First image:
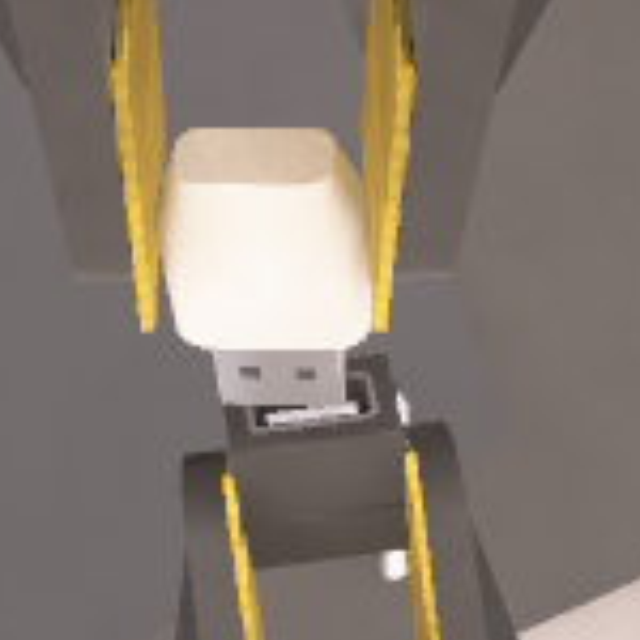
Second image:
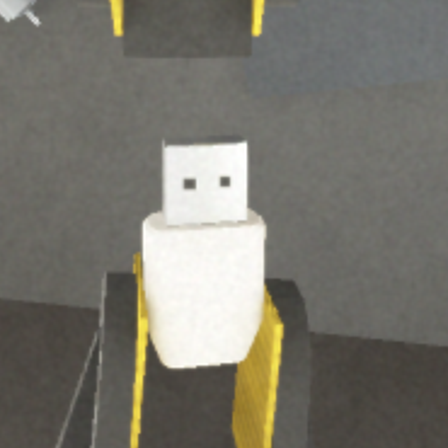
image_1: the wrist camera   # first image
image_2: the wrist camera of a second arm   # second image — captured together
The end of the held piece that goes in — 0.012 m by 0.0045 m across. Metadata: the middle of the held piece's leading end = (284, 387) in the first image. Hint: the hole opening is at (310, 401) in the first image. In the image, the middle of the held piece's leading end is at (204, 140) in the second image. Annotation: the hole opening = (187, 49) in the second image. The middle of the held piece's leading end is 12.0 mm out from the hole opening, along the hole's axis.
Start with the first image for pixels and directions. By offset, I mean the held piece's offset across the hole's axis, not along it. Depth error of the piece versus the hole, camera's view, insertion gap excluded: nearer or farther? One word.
nearer
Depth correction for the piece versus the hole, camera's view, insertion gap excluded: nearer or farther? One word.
farther
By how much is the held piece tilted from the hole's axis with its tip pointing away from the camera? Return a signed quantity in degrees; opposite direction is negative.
4
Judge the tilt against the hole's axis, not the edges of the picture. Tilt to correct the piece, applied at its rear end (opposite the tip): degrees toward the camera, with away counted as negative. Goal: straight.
-4°
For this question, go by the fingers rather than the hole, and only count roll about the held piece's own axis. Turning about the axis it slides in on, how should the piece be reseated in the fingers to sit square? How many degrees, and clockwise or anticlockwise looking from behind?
5 degrees anticlockwise
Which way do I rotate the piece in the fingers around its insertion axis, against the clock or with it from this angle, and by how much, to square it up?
Against the clock, 5°
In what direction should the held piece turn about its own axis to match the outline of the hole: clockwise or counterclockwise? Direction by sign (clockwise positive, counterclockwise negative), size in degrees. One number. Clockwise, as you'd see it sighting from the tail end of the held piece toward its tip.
-11
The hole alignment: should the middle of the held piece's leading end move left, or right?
right
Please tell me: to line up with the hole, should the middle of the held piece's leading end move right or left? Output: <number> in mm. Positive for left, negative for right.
-2.5
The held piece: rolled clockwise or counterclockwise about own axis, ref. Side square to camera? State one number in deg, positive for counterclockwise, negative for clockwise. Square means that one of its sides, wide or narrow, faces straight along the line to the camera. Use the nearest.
-11
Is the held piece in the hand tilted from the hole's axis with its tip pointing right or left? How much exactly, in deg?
0 deg
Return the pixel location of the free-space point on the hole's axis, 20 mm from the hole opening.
(295, 277)
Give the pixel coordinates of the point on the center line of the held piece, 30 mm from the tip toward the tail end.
(257, 182)
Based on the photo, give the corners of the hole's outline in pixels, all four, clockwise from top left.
(250, 391), (364, 376), (371, 412), (254, 428)
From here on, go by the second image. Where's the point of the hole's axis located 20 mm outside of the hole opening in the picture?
(187, 173)
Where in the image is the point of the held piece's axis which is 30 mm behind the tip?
(203, 333)
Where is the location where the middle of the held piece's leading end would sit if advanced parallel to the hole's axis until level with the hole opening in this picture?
(204, 60)
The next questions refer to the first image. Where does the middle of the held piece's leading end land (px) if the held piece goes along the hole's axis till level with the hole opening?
(294, 458)
